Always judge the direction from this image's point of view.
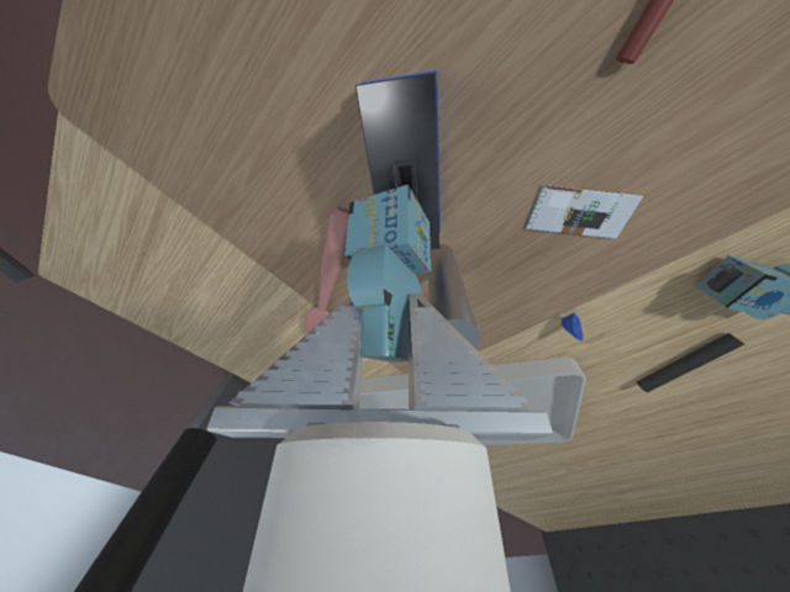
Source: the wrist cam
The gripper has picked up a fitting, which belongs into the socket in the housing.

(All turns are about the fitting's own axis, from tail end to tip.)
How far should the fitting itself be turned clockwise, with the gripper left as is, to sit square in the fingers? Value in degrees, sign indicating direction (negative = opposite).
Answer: +27

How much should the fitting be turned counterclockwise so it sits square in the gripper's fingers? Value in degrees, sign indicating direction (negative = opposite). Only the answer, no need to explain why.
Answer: -27
